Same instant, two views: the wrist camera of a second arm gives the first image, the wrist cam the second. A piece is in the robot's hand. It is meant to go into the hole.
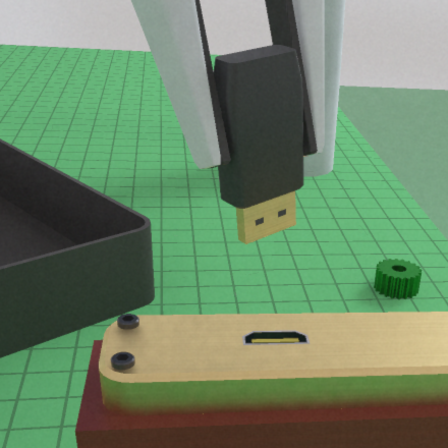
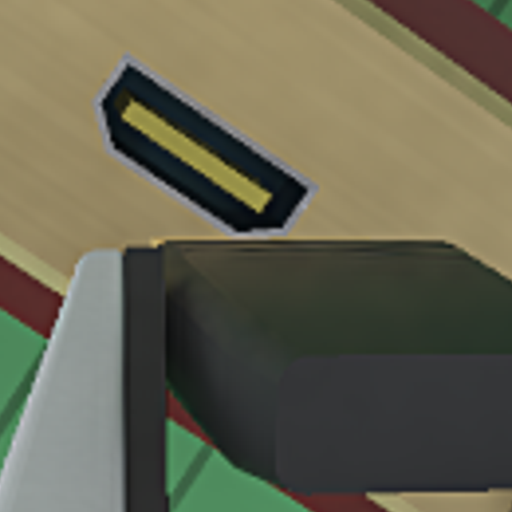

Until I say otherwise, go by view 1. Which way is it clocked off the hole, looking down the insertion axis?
Counterclockwise
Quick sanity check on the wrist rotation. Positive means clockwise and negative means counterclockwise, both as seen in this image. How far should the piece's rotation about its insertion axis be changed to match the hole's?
33°
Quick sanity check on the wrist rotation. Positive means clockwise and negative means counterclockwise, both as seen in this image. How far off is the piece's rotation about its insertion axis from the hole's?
-33°
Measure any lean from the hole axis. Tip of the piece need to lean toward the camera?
Yes
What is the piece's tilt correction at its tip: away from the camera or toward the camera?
The tip needs 4° toward the camera.
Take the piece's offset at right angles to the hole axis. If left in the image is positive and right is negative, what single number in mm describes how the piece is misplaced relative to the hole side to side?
+3.4 mm
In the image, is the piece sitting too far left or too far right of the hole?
Left
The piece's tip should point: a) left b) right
a
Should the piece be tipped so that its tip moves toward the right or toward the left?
Its tip should move toward the left.
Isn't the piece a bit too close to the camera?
No
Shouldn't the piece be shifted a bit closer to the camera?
Yes
